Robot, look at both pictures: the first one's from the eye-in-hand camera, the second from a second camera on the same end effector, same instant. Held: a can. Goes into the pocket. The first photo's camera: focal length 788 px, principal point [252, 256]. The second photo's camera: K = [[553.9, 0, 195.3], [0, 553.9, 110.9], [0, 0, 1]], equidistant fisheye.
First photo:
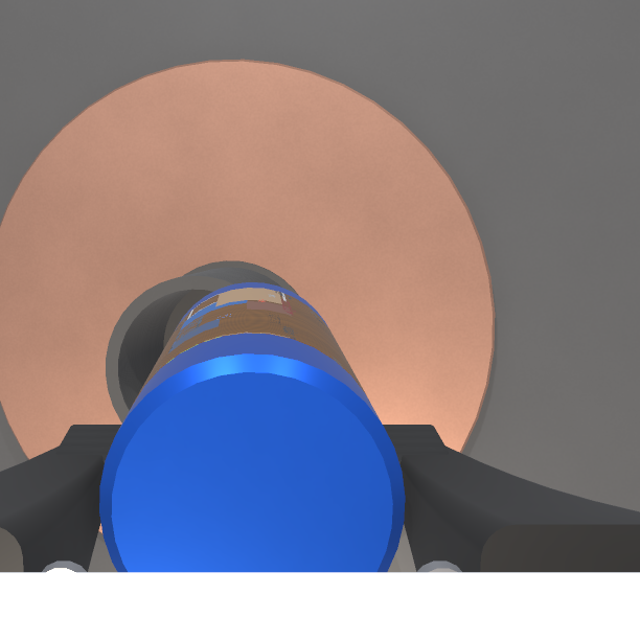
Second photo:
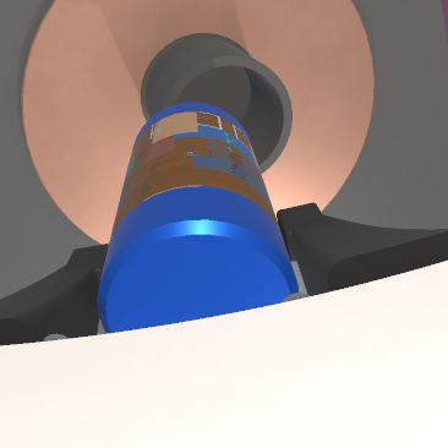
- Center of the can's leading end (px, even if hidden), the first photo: [252, 365]
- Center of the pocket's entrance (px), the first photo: [196, 371]
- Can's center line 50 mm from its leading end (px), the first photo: [252, 427]
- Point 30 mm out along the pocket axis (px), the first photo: [163, 396]
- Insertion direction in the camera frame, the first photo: [0.18, -0.04, 0.98]
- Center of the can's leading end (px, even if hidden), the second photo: [192, 158]
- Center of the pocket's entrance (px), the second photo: [228, 123]
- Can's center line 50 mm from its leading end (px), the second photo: [195, 227]
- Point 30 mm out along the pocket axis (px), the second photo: [252, 152]
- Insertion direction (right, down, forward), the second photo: [-0.21, -0.27, 0.94]
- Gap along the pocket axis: 12.1 mm
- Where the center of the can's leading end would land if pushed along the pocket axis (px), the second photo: [185, 147]
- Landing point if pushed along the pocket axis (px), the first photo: [260, 357]
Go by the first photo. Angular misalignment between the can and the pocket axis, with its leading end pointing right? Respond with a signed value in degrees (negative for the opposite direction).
-10
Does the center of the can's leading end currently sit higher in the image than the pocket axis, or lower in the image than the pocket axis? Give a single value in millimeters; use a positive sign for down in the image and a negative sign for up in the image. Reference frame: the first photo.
-4.3
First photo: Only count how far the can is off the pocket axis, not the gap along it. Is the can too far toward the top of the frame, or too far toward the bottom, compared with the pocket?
Too far toward the top
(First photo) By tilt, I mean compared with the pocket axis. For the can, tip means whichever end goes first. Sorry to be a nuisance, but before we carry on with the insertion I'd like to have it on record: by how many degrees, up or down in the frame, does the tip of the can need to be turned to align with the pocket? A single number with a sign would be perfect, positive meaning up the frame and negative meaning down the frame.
-2°
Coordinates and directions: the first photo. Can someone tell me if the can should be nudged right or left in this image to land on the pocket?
It should be nudged left.
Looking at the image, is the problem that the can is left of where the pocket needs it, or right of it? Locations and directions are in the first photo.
It's right of it.
